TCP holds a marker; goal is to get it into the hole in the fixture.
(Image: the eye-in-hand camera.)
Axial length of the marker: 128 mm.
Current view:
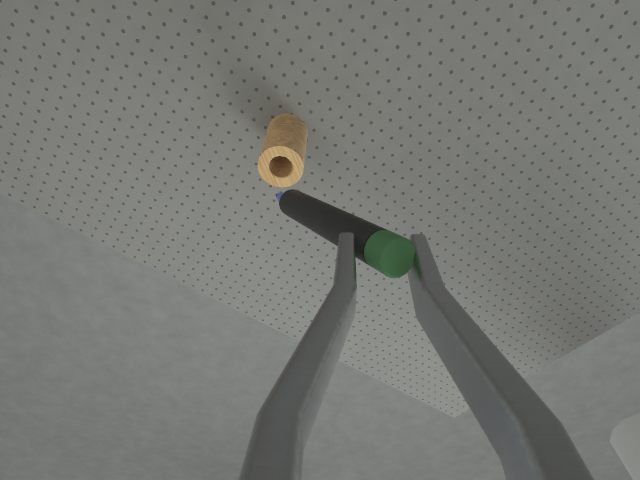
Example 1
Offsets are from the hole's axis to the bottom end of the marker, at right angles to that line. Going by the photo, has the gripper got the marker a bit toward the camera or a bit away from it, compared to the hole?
A bit away from the camera, 2.0 mm.

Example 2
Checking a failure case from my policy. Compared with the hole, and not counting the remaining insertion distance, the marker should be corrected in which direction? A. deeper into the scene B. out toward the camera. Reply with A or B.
B

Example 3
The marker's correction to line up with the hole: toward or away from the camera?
Toward

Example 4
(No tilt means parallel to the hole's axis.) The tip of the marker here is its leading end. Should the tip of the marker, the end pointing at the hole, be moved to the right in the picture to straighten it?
Yes

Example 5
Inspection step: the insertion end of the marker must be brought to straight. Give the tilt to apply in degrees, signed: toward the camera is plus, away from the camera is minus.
25.8°

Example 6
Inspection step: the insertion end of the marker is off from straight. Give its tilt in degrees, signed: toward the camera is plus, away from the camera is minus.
-25.8°

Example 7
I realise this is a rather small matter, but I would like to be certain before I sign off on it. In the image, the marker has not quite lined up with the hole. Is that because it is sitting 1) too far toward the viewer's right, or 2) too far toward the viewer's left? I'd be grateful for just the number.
1

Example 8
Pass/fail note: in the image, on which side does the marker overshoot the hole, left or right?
Right

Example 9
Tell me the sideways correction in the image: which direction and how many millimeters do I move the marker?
Left, 1.0 mm
